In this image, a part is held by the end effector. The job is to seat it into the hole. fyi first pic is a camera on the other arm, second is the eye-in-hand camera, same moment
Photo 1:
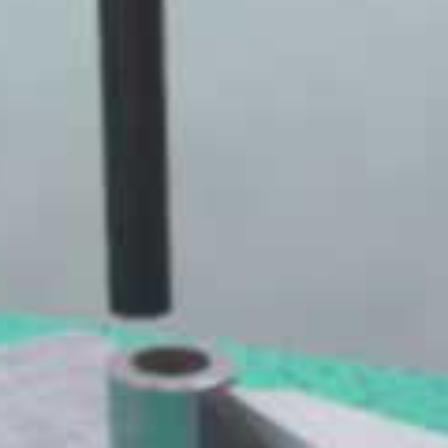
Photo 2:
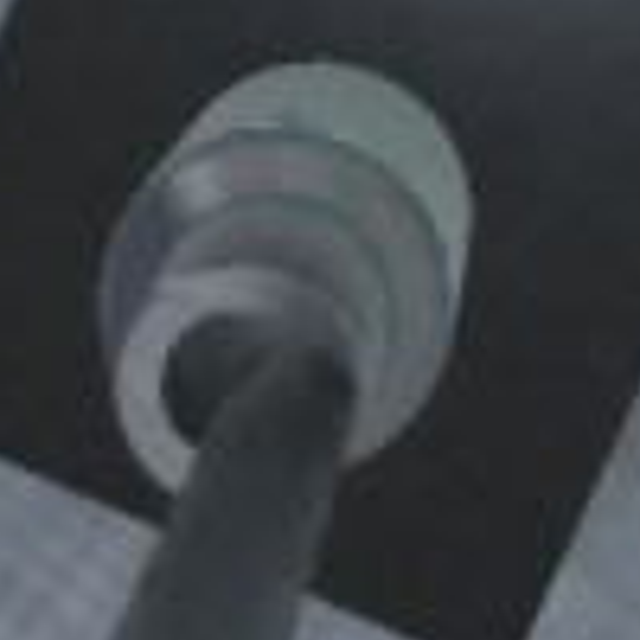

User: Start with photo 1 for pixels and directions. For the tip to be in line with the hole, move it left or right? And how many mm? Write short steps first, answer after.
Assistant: Tip at (140, 308), hole at (170, 361)
Gap along the axis ≈ 6.5 mm
Pushed straight in, it lands at (141, 357)
Its miss has a component of 28.4 px left
Scale that way ≈ 8.38 px/mm
Offset = 28.4 / 8.38 = 3.4 mm
Answer: right, 3.4 mm
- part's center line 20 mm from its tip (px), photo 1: (135, 151)
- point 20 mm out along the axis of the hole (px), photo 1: (166, 205)
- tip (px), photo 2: (291, 404)
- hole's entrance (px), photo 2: (238, 387)
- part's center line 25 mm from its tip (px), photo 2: (265, 476)
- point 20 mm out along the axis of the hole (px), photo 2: (214, 440)
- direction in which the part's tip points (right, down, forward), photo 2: [0.09, -0.11, 0.99]
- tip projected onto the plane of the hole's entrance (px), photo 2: (297, 388)
